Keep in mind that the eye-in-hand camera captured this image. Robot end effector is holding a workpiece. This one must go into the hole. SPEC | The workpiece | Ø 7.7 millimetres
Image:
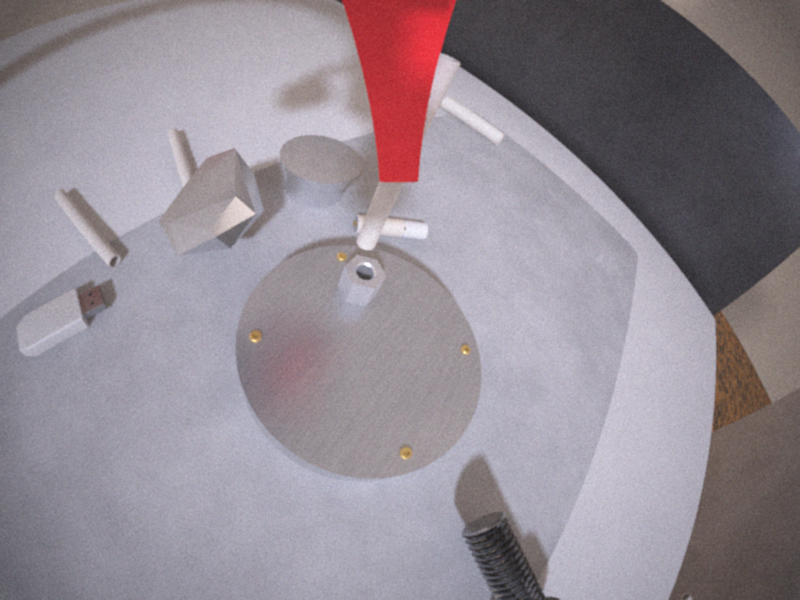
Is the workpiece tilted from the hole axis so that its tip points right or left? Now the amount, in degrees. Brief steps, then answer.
Tip at (365, 243)
50 mm back along its center line: (411, 136)
If it were straight, that would be at (412, 139)
The difference has a component of 2.0 px left
At about 3.22 px/mm, that's 2.0 / 3.22 = 0.6 mm
Its top leans asin(0.6 / 50) = 1° that way, so its tip points right
=> right, 1°
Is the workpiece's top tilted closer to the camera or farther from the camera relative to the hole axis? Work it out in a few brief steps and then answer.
If it were straight, the workpiece would be seen about 45° from end-on
It's seen about 47° from end-on
Its top leans 47 - 45 = 2° farther from the camera, so its tip points closer to the camera
=> farther
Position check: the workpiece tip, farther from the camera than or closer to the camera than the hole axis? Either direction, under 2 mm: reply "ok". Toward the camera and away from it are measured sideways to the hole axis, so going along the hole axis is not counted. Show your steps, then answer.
Tip at (365, 243), hole at (365, 271)
Gap along the axis ≈ 10.7 mm
Pushed straight in, it lands at (359, 259)
Its miss has a component of 8.2 px farther from the camera
Scale that way ≈ 1.79 px/mm
Offset = 8.2 / 1.79 = 4.6 mm
=> farther
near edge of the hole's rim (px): (362, 278)
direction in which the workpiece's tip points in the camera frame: [-0.34, 0.56, 0.75]
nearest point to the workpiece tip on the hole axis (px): (373, 255)
